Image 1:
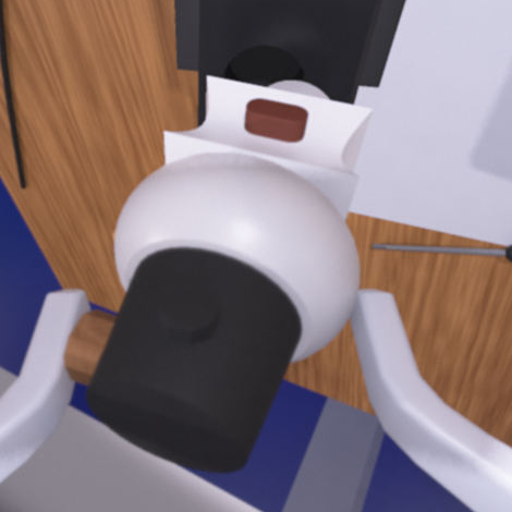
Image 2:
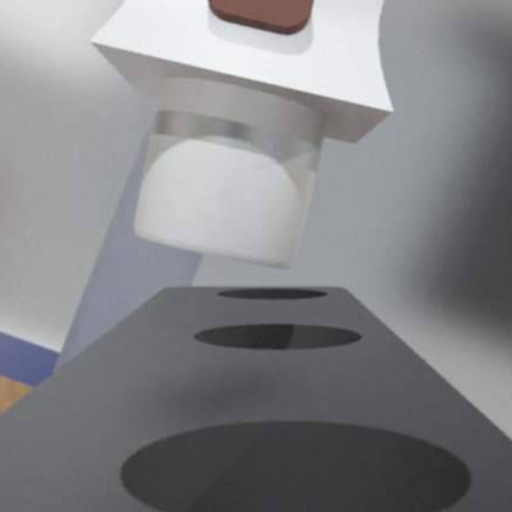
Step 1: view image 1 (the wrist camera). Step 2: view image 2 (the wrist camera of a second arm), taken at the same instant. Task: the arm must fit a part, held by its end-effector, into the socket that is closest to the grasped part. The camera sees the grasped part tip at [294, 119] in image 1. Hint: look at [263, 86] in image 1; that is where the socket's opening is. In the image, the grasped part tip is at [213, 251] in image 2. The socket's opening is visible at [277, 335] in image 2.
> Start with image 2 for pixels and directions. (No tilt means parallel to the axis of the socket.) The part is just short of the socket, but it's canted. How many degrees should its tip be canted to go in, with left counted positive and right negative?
-13°
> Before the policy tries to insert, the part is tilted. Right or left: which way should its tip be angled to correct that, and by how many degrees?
Right, 13 degrees
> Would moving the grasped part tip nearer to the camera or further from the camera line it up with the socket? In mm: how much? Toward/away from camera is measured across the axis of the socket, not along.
3.2 mm nearer
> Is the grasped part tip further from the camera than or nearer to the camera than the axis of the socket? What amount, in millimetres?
3.2 mm further
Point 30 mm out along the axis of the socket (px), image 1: [258, 140]
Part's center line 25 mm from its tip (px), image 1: [273, 168]
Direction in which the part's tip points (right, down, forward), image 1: [0.32, -0.66, 0.68]
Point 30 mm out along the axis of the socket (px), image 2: [278, 134]
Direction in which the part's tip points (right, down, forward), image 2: [-0.22, 0.96, 0.16]
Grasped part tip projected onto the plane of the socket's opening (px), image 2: [214, 332]
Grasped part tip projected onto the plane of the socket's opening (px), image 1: [293, 98]
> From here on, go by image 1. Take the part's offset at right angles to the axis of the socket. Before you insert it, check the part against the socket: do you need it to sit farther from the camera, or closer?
Closer
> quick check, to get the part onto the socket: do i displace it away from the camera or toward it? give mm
toward the camera, 4.0 mm
